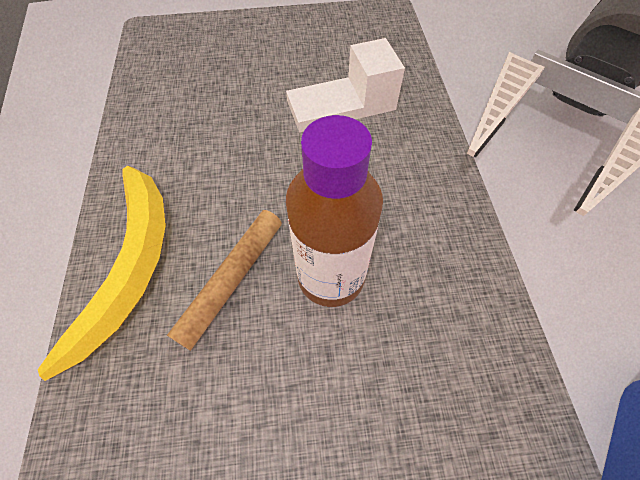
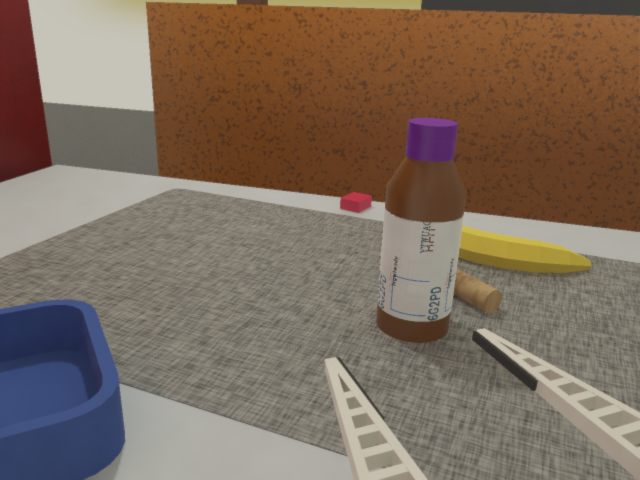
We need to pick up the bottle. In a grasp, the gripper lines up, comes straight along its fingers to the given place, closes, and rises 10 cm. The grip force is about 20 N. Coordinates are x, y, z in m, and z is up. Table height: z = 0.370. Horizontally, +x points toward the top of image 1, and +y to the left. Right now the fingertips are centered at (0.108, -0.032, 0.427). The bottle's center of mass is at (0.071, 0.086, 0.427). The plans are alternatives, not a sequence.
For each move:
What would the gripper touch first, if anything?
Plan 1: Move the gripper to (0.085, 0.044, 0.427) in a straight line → Nothing
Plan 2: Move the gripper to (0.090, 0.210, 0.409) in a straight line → The bottle
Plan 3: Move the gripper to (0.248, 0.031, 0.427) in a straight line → Nothing
